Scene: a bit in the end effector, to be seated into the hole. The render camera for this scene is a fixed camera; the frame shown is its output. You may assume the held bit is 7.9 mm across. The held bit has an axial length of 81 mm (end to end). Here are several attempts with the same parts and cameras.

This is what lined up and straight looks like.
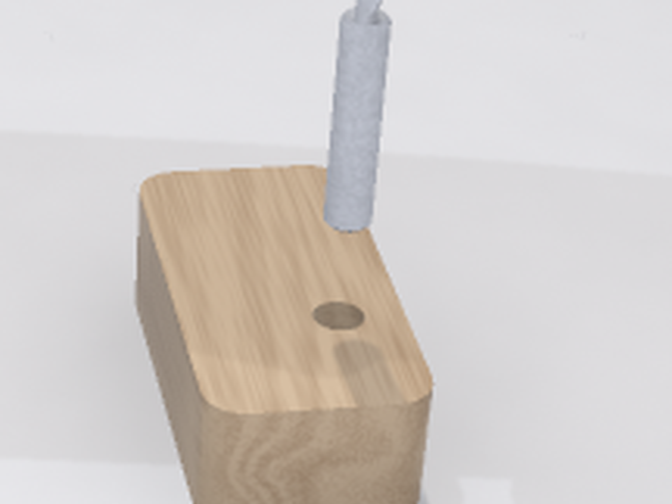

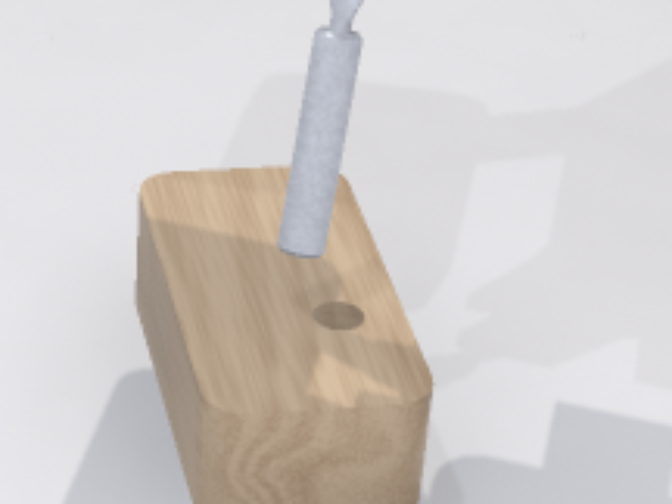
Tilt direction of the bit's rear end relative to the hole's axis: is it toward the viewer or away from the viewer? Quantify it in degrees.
19° away
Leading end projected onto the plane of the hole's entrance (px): (296, 304)

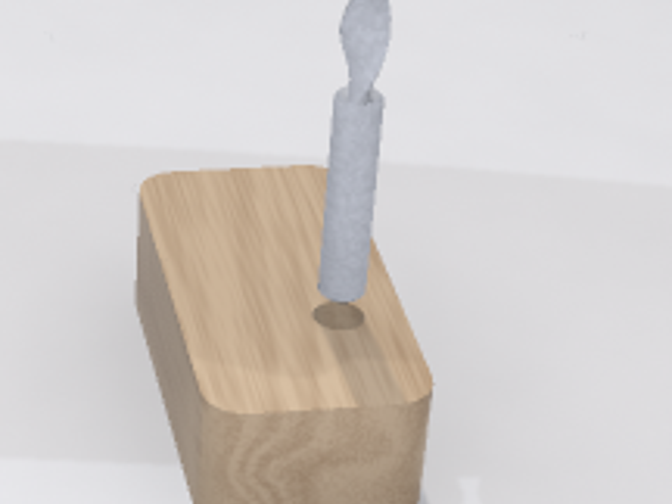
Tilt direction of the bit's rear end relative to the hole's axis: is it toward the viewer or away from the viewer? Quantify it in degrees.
0°
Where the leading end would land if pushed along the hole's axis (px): (339, 315)

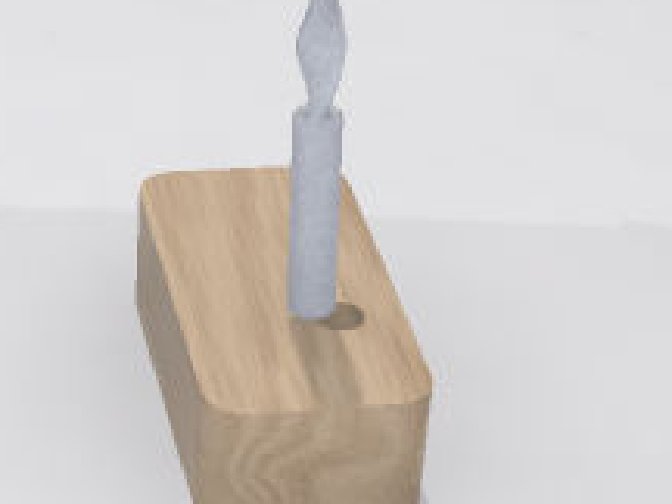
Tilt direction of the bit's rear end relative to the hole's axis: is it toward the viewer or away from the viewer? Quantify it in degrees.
1° away
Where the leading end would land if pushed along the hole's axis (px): (310, 319)

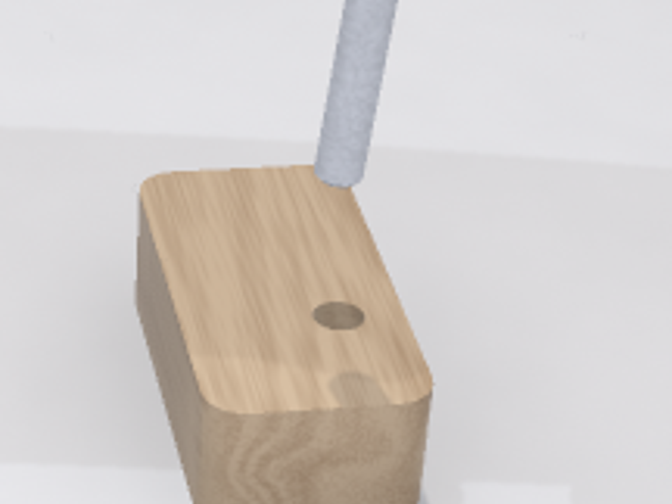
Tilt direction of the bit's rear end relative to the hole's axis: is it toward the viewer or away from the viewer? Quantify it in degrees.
2° away
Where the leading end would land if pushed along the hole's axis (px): (324, 327)

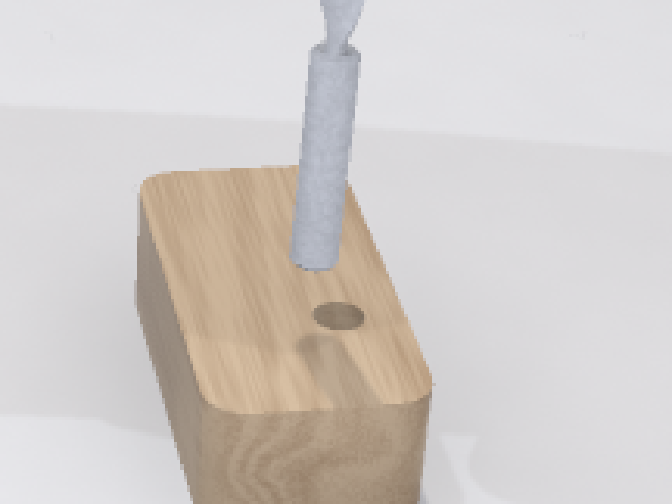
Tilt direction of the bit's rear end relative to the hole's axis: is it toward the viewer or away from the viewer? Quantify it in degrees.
6° away
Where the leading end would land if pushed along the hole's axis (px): (308, 323)
